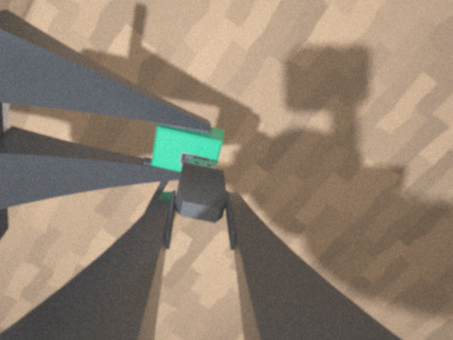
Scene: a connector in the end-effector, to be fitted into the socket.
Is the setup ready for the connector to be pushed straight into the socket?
Not yet. Swing the connector's tail end 3° left and 6° farther from the camera, pivoting on its tip. Shift the connector 3.5 mm left and 1.8 mm farther from the camera. Then slide it straight in.
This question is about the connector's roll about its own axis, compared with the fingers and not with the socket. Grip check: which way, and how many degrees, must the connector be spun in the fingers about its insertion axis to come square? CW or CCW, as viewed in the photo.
CCW 11°
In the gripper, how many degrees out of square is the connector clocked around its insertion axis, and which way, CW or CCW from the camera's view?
11° CW
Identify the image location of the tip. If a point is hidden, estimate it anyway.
(202, 164)
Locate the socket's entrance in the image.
(194, 161)
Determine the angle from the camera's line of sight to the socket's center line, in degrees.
25°
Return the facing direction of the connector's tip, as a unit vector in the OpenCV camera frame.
[0.02, -0.37, 0.93]
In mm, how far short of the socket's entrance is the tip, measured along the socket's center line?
5.3 mm
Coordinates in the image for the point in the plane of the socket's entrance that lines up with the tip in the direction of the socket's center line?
(203, 159)
